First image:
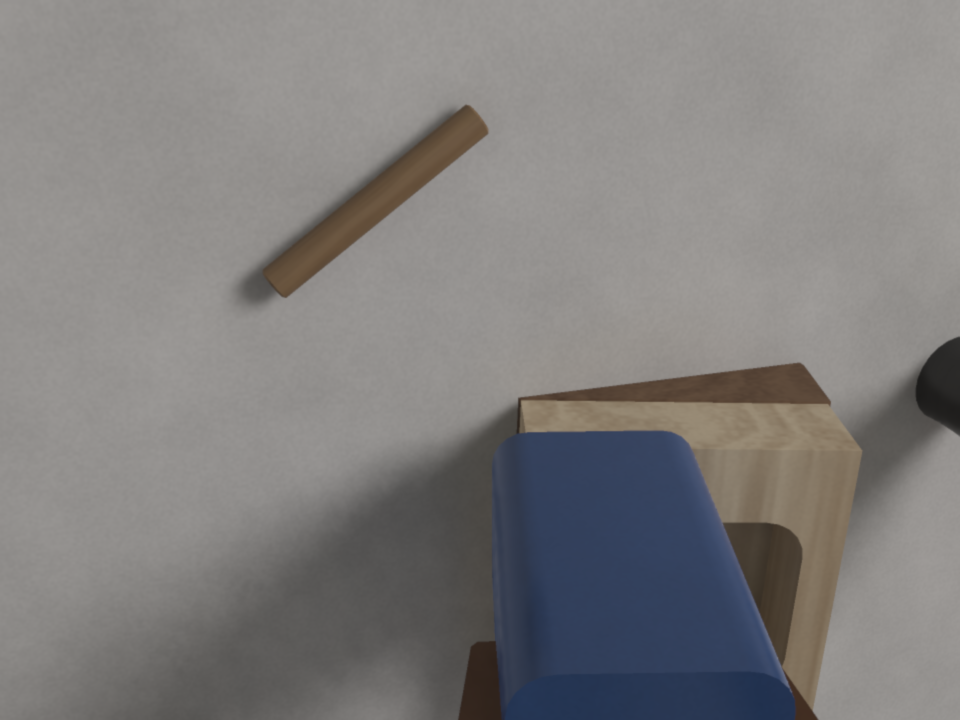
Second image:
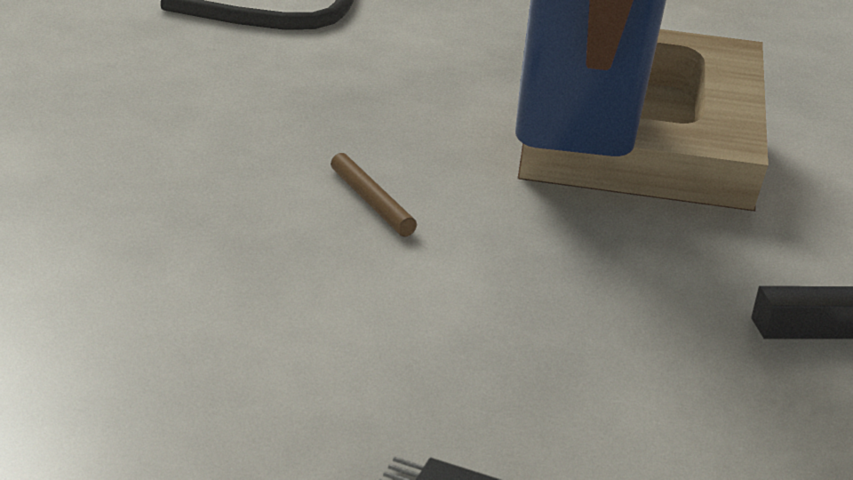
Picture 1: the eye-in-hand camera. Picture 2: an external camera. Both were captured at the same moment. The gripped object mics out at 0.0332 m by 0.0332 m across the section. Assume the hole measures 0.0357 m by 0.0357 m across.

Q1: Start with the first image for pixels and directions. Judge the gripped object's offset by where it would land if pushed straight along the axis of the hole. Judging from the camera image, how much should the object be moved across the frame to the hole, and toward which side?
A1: 12 mm toward the right
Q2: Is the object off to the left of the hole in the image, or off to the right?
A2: It's off to the left.
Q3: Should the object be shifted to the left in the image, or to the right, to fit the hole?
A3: It should be shifted to the right.
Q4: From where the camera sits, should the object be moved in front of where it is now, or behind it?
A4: behind
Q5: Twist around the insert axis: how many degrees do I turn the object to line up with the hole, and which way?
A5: 2°, clockwise
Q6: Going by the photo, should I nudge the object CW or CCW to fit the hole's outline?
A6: Nudge it 2° CW.
